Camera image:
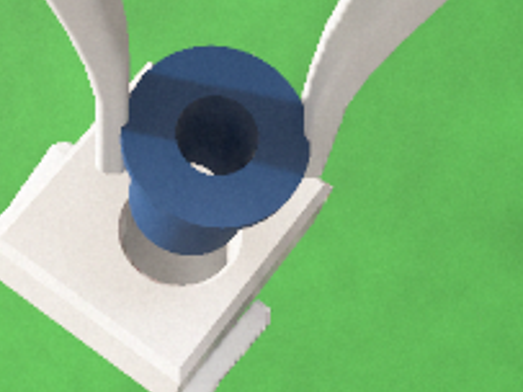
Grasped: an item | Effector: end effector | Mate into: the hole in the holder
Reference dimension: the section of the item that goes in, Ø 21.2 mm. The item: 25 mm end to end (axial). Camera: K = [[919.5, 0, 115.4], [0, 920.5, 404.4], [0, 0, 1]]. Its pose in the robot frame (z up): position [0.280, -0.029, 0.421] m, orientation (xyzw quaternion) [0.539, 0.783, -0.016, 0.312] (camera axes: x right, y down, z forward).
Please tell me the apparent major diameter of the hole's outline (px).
115 px

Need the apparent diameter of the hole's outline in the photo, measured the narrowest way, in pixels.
104 px

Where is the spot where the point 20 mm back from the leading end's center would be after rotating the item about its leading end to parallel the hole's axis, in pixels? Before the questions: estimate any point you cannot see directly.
(205, 133)

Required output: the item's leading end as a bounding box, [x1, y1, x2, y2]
[128, 140, 248, 255]

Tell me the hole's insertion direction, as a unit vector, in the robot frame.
[0.70, -0.28, -0.66]

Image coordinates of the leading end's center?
(188, 197)

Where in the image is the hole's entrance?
(180, 230)

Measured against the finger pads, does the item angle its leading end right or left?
Left

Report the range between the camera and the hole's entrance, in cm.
17.6 cm

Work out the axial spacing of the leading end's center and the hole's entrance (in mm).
12.6 mm

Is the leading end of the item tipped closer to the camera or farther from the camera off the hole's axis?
Farther

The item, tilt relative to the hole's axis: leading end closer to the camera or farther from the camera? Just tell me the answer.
Farther

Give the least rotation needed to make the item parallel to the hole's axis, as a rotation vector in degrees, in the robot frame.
[3, -4, 5]

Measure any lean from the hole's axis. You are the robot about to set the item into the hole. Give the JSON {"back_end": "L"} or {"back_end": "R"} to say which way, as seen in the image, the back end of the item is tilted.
{"back_end": "R"}

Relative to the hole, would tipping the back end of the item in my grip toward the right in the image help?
No

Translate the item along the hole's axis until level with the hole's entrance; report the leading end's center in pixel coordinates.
(179, 230)

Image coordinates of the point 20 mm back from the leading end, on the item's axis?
(211, 148)

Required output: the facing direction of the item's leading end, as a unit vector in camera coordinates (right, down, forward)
[-0.09, 0.15, 0.98]
